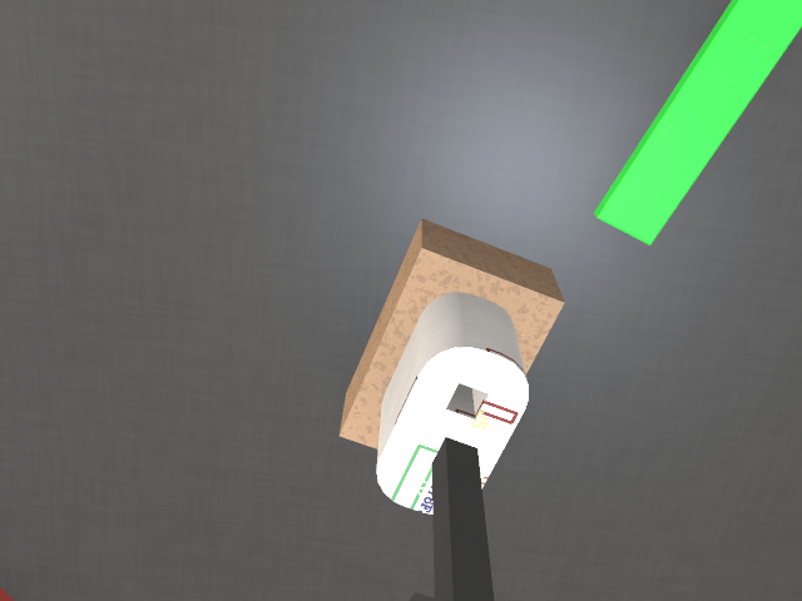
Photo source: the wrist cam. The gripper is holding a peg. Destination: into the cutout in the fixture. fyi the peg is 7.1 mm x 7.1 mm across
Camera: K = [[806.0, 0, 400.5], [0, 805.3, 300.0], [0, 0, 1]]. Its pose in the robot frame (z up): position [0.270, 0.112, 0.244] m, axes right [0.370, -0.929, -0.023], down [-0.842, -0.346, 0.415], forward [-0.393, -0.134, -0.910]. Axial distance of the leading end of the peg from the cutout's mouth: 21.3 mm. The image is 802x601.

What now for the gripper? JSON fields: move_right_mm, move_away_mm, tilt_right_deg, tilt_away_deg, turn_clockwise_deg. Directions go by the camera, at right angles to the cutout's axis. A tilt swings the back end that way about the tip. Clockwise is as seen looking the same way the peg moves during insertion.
{"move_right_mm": 3.7, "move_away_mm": 0.6, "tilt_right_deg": 0, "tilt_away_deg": 0, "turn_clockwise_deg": 0}
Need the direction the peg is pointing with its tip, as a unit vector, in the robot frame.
[-0.01, 0.00, -1.00]
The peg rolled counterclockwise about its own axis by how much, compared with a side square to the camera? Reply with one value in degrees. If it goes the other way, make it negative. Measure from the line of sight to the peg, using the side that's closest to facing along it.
-27
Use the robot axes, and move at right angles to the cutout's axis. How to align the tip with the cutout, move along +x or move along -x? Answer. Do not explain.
+x
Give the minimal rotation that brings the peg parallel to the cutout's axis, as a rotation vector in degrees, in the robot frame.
[0, 0, 0]
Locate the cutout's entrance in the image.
(467, 401)
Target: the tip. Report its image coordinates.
(454, 455)
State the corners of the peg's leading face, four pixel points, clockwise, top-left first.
(445, 435), (477, 447), (463, 473), (431, 462)
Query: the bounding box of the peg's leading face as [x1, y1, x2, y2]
[431, 435, 477, 473]
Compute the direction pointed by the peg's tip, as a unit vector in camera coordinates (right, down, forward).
[0.02, -0.41, 0.91]
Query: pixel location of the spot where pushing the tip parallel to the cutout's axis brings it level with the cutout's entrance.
(451, 400)
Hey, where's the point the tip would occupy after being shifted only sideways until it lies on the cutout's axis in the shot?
(472, 456)
